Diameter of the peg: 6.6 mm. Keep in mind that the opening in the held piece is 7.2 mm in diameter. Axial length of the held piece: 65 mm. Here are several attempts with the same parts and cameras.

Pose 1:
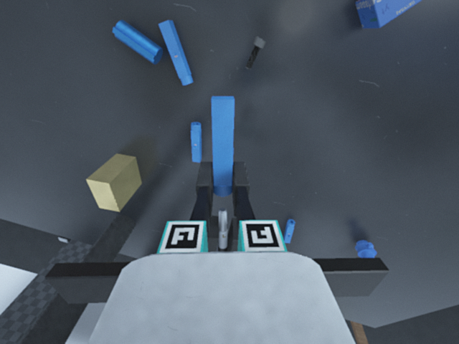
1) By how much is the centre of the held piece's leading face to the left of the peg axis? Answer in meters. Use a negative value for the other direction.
0.0000
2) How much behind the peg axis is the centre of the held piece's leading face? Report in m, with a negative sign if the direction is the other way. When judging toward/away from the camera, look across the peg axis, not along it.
0.0001
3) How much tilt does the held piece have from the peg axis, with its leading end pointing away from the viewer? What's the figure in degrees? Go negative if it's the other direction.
0
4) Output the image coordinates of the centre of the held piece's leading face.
[222, 191]

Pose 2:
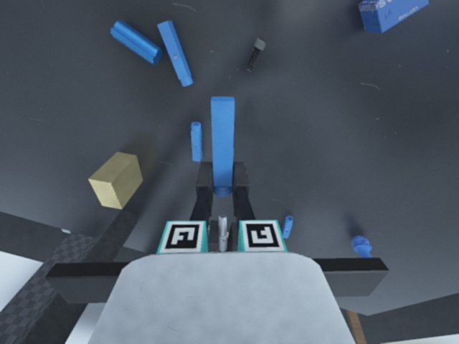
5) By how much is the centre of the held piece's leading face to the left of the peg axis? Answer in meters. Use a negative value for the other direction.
0.0000
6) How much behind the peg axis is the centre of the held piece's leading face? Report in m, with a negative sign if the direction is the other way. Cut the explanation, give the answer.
0.0000
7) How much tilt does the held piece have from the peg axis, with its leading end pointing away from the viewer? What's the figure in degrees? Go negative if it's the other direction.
0
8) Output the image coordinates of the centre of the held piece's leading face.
[222, 190]

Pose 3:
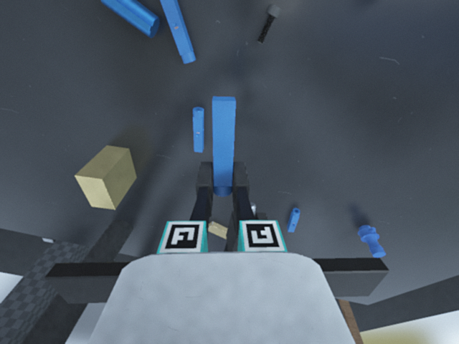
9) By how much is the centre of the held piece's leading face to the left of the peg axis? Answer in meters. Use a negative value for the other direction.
0.0206
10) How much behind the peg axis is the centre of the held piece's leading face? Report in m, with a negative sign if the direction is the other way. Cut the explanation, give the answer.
0.0129
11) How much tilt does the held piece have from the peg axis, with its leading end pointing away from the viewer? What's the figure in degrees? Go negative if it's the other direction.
-1
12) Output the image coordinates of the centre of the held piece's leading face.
[222, 190]

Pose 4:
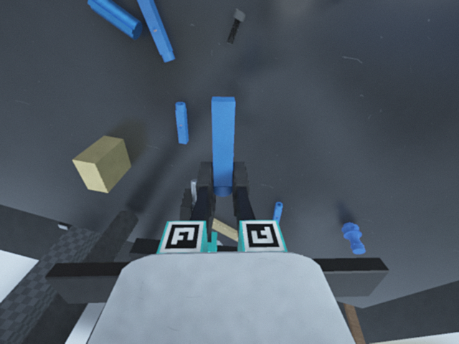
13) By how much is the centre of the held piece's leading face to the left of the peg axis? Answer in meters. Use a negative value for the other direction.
-0.0212
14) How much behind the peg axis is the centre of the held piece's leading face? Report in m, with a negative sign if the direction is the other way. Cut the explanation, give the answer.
-0.0160
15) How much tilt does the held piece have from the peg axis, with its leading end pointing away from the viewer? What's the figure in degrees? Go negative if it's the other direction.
1
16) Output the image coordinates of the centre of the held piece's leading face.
[222, 190]
